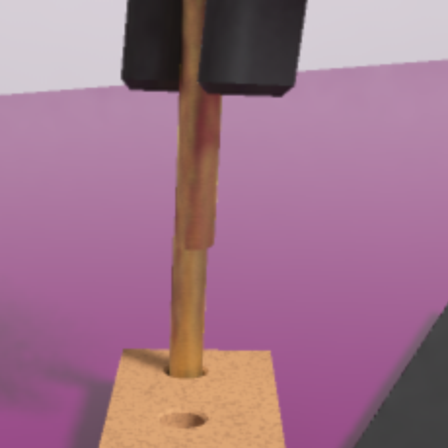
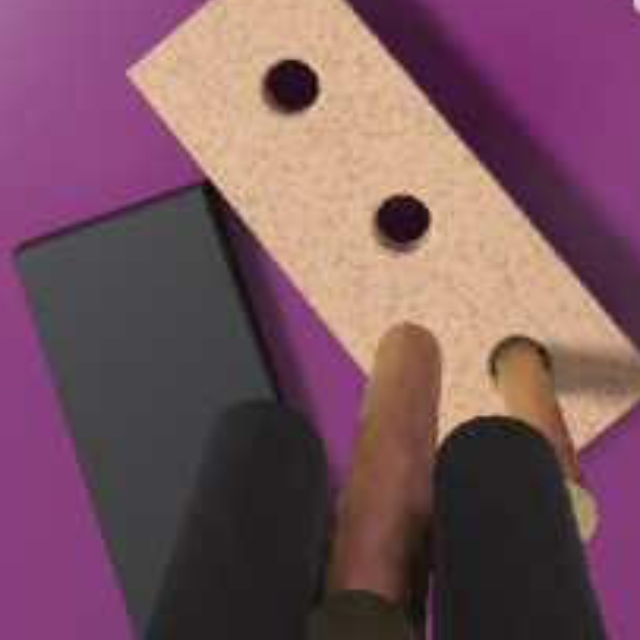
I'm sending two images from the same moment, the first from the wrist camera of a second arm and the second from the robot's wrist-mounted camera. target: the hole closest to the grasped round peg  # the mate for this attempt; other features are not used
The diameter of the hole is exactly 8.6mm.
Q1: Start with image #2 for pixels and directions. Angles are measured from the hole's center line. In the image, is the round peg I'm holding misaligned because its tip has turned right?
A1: Yes

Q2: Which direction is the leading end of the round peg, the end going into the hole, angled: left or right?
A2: right

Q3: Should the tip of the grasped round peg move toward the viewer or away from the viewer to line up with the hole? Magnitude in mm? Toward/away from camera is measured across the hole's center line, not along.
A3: toward, 1.5 mm

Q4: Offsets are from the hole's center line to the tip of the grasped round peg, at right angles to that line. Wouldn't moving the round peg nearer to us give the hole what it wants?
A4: Yes

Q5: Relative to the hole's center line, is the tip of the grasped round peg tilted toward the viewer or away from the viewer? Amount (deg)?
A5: away, 6 degrees

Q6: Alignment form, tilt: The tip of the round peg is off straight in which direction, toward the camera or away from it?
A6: The tip is off straight by 6° away from the camera.
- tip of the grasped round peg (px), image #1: (194, 242)
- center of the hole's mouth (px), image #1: (182, 418)
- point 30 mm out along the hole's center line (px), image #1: (187, 265)
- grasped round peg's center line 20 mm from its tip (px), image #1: (199, 129)
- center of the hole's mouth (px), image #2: (404, 225)
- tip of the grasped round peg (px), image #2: (409, 357)
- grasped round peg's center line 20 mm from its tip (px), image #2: (393, 461)
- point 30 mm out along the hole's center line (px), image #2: (408, 326)
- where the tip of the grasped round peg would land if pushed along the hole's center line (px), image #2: (403, 235)
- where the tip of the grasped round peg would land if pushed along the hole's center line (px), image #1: (187, 416)

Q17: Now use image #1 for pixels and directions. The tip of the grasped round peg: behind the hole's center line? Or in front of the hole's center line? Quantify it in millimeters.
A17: behind, 1.1 mm

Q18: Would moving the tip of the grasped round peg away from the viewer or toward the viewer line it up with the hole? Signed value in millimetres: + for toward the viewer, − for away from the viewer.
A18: +1.1
